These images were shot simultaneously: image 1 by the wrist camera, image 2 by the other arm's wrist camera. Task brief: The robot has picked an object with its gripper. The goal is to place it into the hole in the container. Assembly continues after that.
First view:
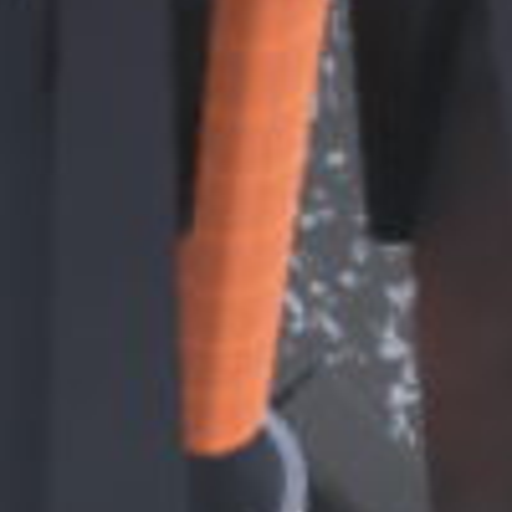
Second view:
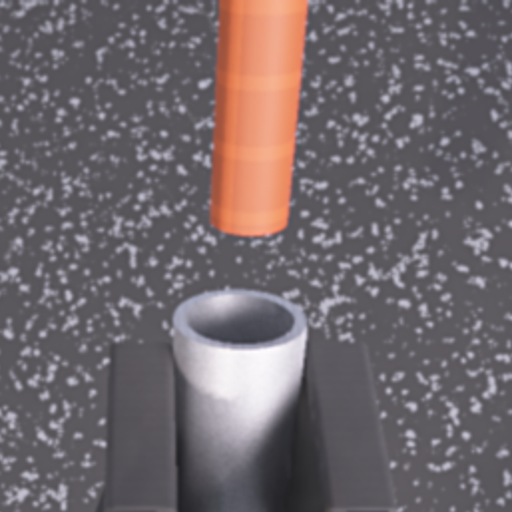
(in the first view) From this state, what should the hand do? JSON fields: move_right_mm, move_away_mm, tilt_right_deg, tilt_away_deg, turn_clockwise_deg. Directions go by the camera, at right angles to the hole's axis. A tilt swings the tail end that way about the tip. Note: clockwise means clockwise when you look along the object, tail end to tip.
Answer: {"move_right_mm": 0.3, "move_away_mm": -0.6, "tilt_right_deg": 0, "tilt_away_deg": 0, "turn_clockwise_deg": 0}
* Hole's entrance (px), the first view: (201, 477)
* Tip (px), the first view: (205, 397)
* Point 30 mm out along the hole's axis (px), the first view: (222, 280)
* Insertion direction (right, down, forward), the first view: [0.01, 0.64, 0.77]
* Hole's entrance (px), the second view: (239, 318)
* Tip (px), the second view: (248, 220)
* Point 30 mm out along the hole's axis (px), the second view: (256, 47)
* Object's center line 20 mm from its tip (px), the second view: (261, 26)
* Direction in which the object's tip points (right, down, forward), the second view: [0.01, 0.81, 0.58]
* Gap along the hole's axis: 11.9 mm
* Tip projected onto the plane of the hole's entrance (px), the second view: (242, 316)
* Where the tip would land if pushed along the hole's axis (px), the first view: (198, 470)
